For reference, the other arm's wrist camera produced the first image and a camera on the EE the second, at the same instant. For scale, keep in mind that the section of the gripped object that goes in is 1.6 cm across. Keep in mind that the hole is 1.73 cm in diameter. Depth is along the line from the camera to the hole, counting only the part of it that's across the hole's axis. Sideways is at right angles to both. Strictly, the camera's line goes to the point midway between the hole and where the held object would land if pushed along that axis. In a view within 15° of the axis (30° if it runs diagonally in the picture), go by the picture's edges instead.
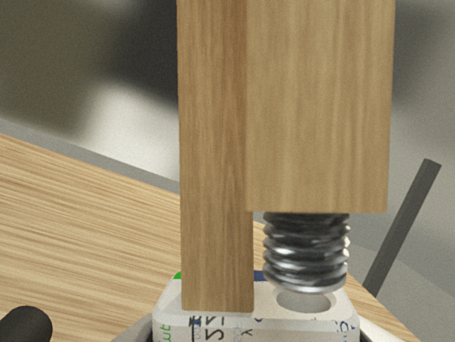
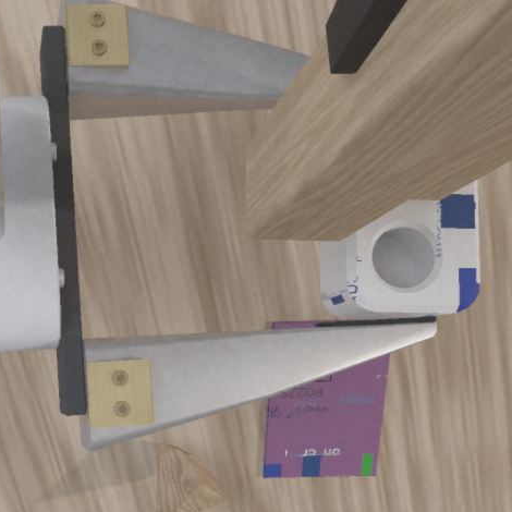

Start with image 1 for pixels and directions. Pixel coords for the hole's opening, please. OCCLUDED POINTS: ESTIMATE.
(303, 296)
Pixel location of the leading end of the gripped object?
(303, 276)
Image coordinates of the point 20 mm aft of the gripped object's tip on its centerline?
(305, 171)
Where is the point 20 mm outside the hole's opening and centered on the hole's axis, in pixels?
(304, 236)
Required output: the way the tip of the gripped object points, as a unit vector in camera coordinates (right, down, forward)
[0.01, 0.99, 0.12]
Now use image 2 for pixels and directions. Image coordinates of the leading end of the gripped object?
(277, 208)
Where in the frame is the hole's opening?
(405, 256)
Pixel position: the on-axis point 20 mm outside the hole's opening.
(441, 241)
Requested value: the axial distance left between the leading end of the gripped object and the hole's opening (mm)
25.7
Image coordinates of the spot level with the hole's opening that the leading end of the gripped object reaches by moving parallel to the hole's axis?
(253, 230)
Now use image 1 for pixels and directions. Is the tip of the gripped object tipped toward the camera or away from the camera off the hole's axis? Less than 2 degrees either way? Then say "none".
none
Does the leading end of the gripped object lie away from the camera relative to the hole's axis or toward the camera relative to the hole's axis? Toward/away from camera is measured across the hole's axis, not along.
toward
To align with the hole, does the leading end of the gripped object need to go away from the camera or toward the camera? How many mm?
42.3 mm away
